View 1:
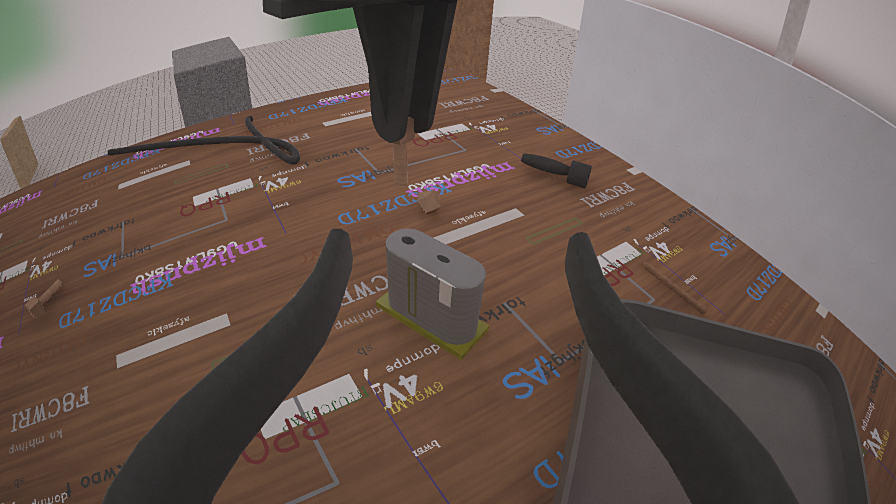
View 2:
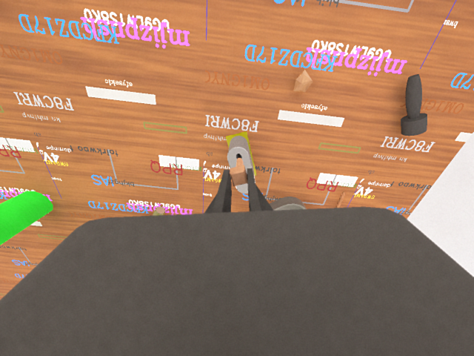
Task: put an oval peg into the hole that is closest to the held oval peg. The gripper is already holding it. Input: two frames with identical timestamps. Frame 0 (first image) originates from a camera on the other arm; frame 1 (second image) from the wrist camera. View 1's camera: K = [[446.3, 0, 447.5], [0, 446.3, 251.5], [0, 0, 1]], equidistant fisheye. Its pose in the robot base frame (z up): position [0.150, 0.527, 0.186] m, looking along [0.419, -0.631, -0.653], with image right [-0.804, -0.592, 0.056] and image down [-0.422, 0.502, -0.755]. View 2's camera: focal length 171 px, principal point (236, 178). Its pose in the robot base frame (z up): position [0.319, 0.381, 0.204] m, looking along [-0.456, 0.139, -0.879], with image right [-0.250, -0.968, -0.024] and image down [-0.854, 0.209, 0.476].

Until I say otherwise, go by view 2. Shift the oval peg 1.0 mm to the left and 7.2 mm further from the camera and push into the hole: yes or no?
No. Swing the oval peg's back end 3° further from the camera, pivoting on its leading end. Then make that move, and guide it straight in.

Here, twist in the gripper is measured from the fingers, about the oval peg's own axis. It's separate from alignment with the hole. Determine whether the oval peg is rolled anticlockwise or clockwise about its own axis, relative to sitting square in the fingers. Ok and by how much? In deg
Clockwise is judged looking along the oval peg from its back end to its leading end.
11° anticlockwise
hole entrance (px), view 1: (408, 240)
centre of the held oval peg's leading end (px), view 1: (401, 183)
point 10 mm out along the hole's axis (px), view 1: (408, 223)
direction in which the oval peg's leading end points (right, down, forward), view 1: [-0.01, 0.78, 0.63]
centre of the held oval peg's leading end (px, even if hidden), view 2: (239, 161)
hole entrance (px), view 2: (238, 157)
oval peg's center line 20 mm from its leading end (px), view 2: (239, 171)
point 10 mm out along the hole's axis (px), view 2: (238, 161)
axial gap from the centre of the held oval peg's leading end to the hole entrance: 28.3 mm
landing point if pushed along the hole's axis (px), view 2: (240, 150)
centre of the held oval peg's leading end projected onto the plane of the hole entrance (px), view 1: (401, 231)
